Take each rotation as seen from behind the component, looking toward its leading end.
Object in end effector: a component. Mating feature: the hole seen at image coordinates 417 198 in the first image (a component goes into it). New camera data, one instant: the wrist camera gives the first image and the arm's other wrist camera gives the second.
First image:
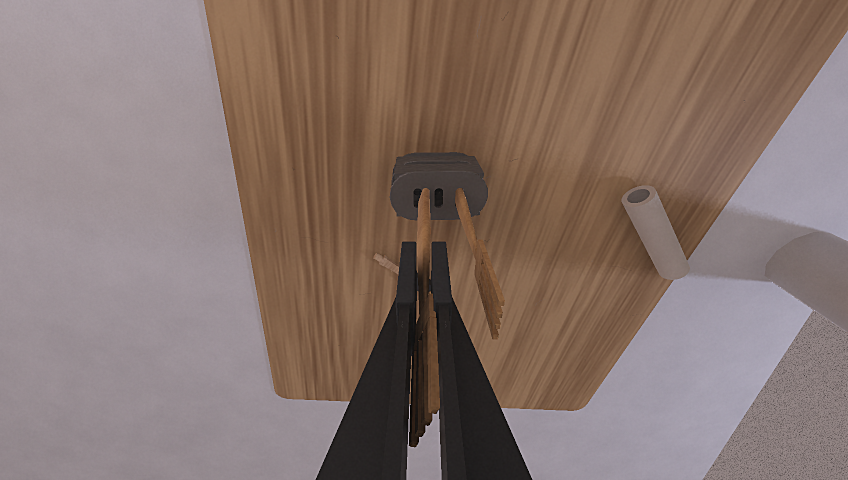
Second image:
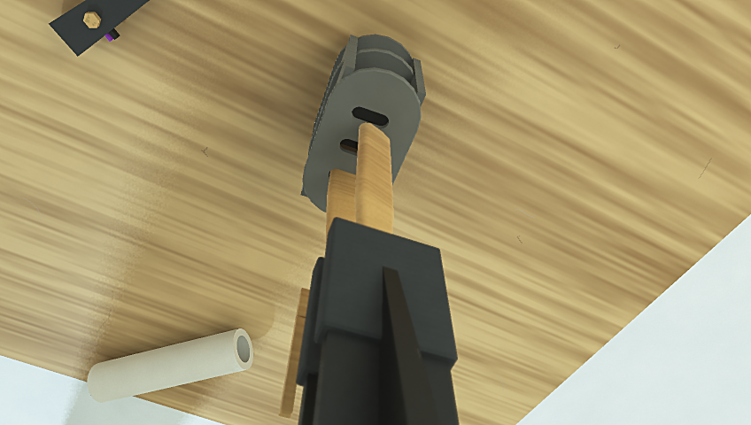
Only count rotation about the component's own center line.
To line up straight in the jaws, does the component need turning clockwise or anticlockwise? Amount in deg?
Anticlockwise, 18°
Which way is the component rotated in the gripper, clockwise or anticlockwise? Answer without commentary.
Clockwise
